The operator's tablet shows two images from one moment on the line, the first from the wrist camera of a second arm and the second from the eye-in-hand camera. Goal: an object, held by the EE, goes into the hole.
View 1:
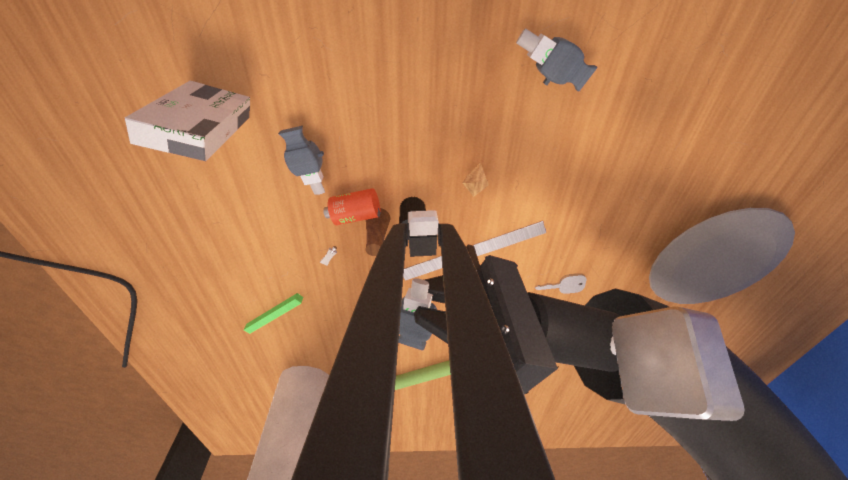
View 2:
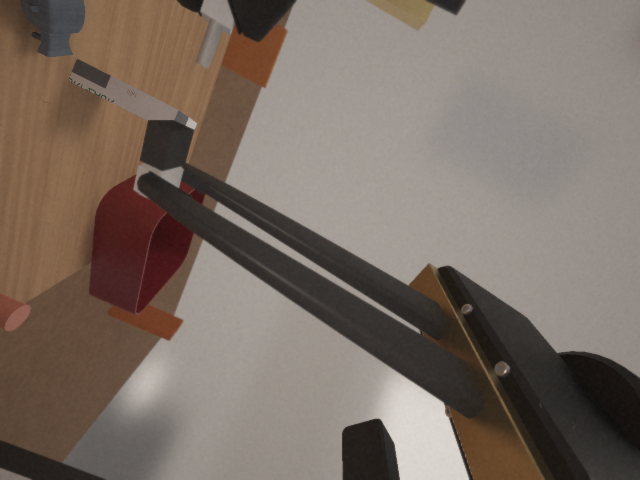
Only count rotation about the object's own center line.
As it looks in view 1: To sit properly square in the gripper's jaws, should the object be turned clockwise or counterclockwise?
counterclockwise
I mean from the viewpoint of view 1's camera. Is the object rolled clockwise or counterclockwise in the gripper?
clockwise
